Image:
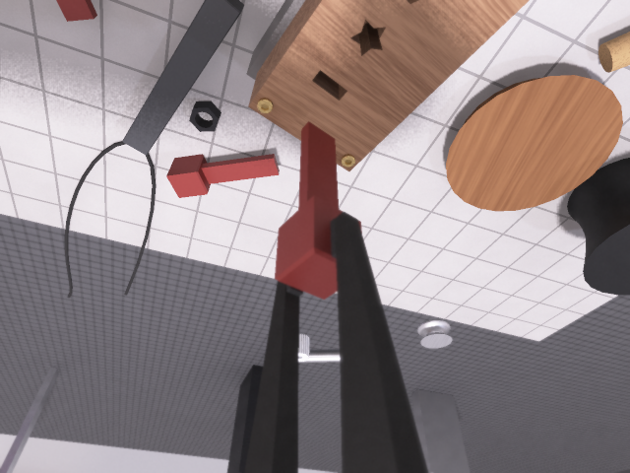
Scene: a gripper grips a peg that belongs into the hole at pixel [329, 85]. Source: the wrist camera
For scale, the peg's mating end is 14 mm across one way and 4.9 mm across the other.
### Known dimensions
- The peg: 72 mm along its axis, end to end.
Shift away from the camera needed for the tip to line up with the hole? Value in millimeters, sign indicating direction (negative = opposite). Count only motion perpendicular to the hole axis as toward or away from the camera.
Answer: -13.0
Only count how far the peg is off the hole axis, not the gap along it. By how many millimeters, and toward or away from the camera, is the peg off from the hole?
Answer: 13.0 mm away from the camera.
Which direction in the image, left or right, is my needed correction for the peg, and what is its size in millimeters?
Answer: Right, 4.7 mm
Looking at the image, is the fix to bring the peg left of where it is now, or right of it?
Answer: The fix is to bring it right.
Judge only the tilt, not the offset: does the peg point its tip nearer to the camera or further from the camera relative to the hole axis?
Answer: Nearer
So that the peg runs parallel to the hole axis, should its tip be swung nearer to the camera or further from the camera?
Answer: Further
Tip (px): (318, 134)
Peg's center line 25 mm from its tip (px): (318, 173)
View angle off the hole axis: 27°
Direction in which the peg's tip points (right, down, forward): [0.00, -0.76, 0.65]
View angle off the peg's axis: 35°
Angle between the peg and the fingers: 1°
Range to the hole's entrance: 17.6 cm
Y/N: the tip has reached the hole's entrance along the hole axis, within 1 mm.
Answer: No
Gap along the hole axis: 16.2 mm
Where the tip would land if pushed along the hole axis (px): (318, 113)
